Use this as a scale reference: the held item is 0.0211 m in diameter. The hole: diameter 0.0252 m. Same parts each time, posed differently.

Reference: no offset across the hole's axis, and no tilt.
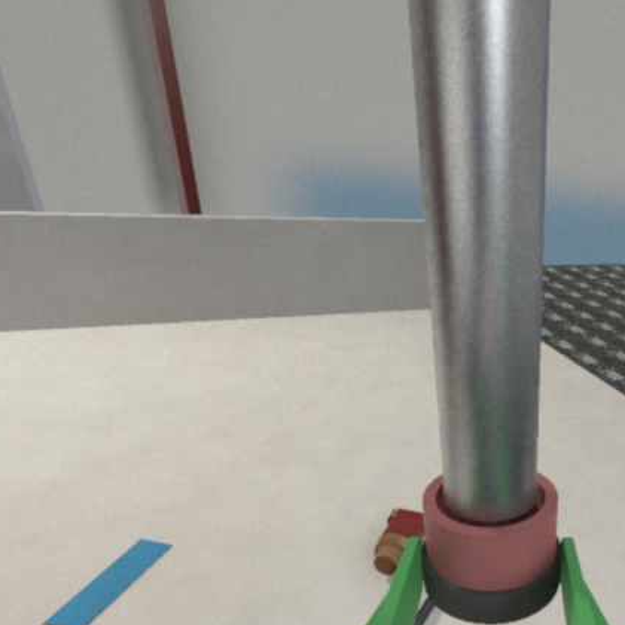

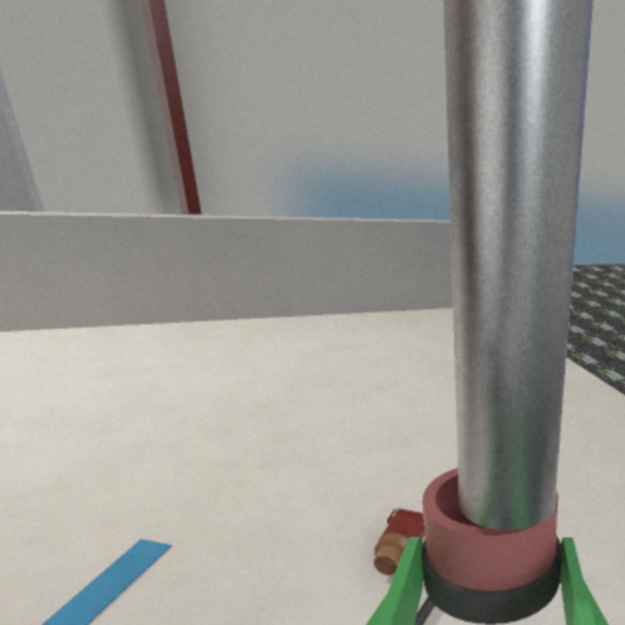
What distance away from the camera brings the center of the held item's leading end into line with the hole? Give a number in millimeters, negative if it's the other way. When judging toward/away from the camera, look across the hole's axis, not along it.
+5.6
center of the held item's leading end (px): [507, 501]
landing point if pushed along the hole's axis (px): [507, 508]

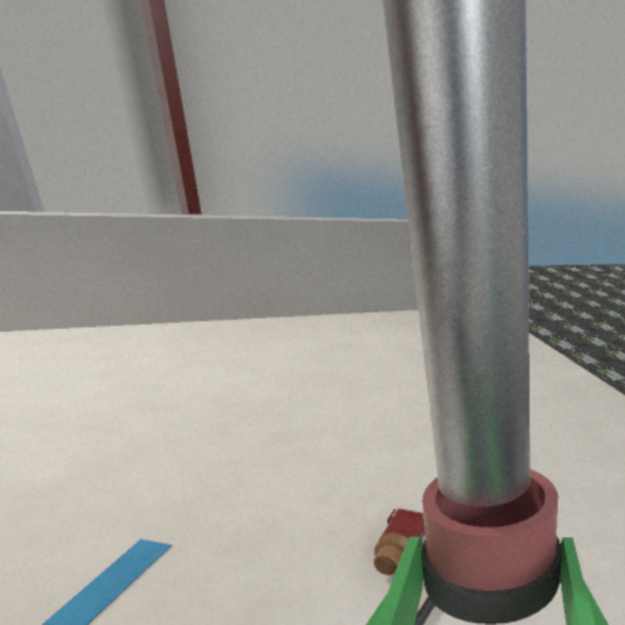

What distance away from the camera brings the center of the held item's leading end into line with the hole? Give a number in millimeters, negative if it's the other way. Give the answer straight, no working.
-2.3
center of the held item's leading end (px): [484, 480]
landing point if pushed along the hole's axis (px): [484, 490]

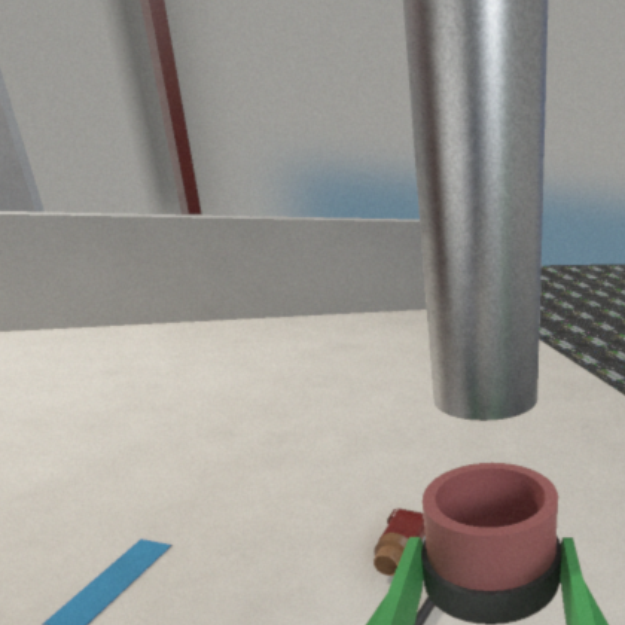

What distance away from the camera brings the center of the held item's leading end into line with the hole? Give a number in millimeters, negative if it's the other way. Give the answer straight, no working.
+1.9
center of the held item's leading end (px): [485, 398]
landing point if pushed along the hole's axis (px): [488, 500]

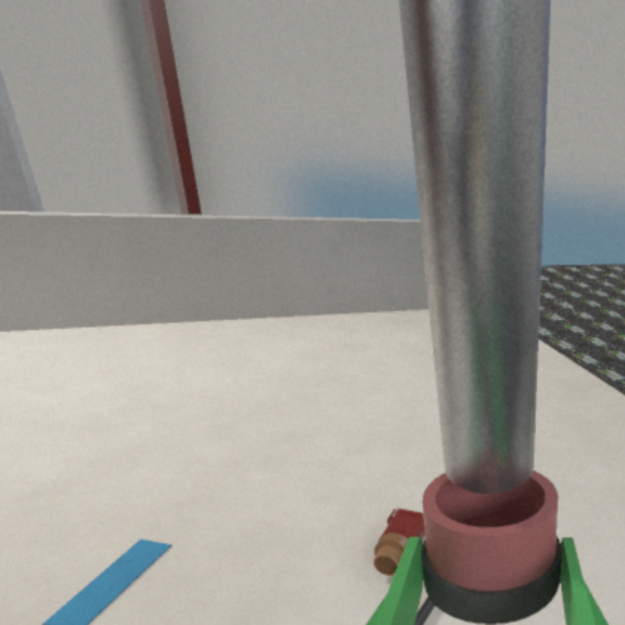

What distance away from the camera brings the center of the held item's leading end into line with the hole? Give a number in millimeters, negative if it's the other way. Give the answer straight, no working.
-7.2
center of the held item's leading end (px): [489, 464]
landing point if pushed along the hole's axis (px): [489, 479]
